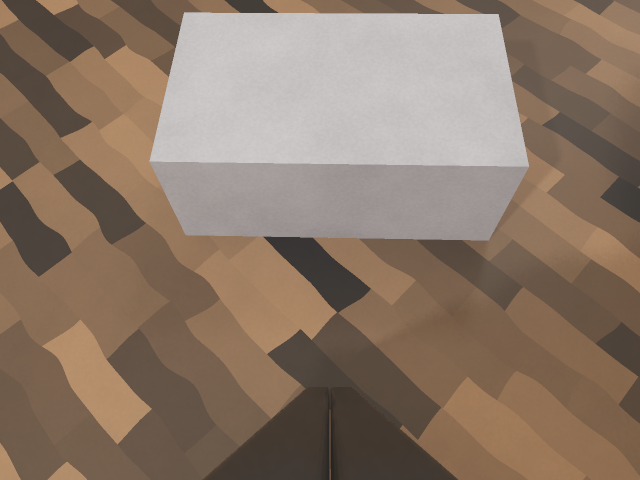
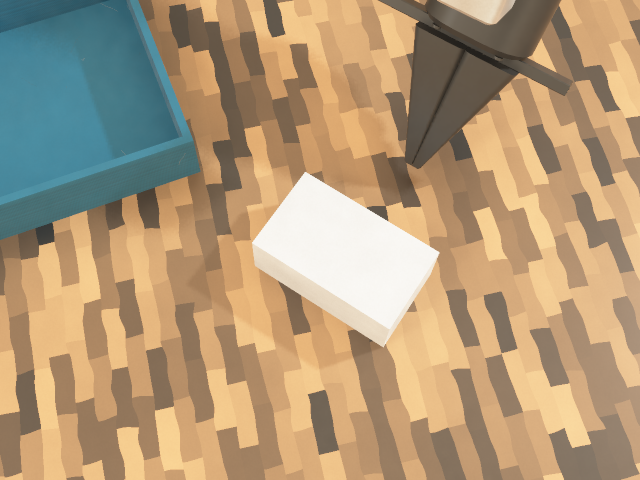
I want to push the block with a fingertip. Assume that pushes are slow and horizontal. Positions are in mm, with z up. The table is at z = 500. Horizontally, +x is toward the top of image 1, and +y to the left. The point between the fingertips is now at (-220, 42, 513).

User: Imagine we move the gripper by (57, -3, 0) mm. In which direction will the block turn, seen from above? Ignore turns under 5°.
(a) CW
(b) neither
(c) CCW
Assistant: b

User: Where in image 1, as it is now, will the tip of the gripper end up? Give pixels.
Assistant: (339, 173)

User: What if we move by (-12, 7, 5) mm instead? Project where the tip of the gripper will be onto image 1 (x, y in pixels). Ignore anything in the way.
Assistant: (295, 461)
